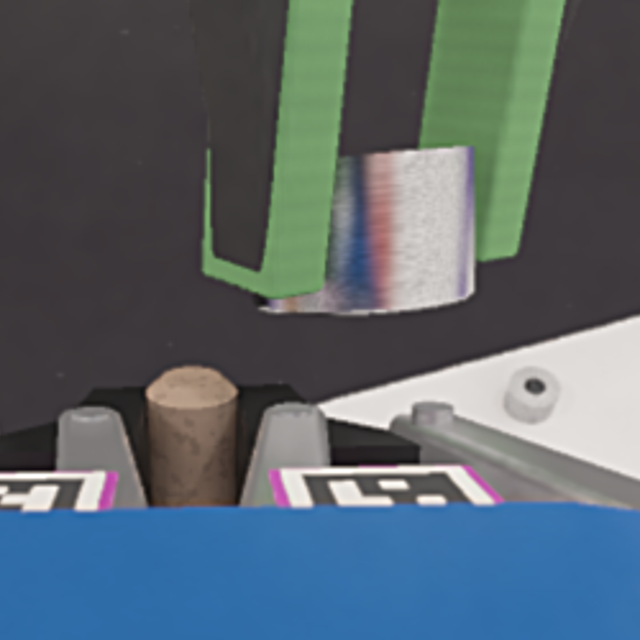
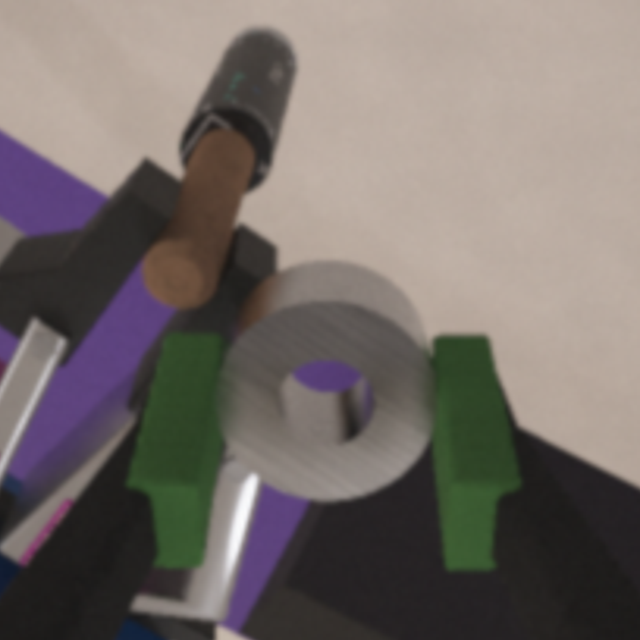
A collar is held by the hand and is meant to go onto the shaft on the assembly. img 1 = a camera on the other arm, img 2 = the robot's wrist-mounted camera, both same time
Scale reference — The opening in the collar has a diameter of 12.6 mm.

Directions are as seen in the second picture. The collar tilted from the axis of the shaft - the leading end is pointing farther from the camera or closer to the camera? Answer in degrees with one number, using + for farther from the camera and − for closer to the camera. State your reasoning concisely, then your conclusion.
If it were straight, the collar would be seen about 30° from end-on
It's seen about 22° from end-on
Its tail end leans 30 - 22 = 8° closer to the camera, so its leading end points farther from the camera
Answer: 8
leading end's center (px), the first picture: (360, 296)
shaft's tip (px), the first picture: (191, 377)
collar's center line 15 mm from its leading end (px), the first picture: (357, 181)
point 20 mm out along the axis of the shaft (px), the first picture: (188, 223)
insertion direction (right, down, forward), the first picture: [0.02, 0.92, 0.40]
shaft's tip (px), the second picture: (177, 280)
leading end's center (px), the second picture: (328, 353)
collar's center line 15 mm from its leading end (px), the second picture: (326, 394)
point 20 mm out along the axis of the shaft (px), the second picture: (153, 343)
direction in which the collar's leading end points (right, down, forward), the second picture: [0.00, -0.09, 1.00]
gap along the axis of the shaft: 8.3 mm
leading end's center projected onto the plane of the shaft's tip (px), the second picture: (330, 326)
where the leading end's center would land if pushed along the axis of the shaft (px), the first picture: (357, 355)
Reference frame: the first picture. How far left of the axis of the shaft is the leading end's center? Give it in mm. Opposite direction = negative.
-22.2
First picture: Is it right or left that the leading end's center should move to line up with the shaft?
left
